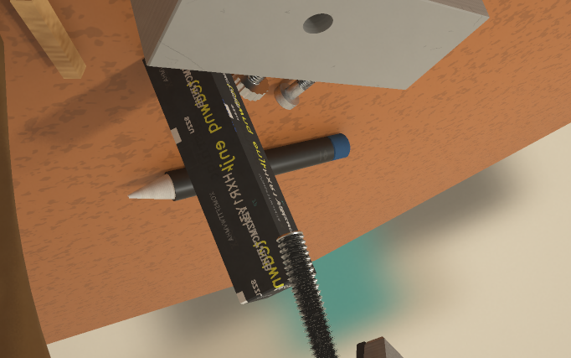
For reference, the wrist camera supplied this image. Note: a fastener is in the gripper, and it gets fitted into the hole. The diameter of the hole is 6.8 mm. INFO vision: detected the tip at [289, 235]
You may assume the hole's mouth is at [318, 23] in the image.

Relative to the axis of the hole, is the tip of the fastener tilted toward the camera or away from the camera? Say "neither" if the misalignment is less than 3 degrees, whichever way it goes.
neither

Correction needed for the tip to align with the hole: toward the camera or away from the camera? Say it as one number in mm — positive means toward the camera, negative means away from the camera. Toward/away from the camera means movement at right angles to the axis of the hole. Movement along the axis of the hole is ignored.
10.0

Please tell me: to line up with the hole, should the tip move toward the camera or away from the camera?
Toward

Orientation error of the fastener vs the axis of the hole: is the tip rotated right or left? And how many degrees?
0.0 degrees

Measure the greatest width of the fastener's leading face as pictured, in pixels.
27 px

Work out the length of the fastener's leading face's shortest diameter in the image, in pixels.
6 px

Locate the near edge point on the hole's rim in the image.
[316, 14]

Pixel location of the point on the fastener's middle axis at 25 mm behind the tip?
[323, 350]

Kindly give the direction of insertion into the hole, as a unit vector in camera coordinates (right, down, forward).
[-0.33, -0.92, 0.23]

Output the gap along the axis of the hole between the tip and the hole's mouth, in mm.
40.8 mm

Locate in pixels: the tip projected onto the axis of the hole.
[377, 194]

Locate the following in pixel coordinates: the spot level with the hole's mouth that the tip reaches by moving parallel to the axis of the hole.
[240, 71]
